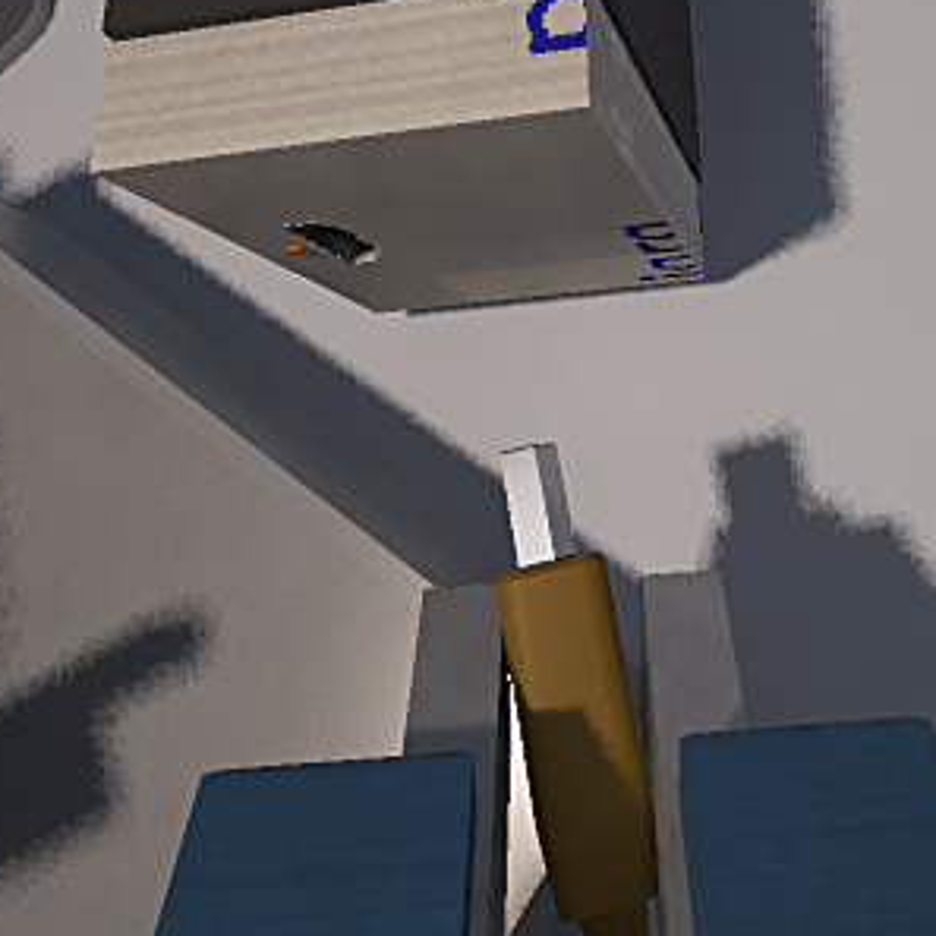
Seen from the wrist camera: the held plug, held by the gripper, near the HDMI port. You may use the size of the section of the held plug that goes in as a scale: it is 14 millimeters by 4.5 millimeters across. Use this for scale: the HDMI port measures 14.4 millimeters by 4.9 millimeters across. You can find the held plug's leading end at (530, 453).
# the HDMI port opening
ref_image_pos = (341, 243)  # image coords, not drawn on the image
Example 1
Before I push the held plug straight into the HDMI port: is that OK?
Not yet. Swing the held plug's tail end 10° left, pivoting on its tip. Turn it 16° counterclockwise, as seen from its tail end. Shift the held plug 18.0 mm left and 21.1 mm away from the camera. Then push it straight in.
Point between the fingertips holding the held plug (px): (574, 637)
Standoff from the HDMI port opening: 25.0 mm
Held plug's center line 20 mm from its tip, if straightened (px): (533, 715)
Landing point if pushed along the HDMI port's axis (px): (527, 178)
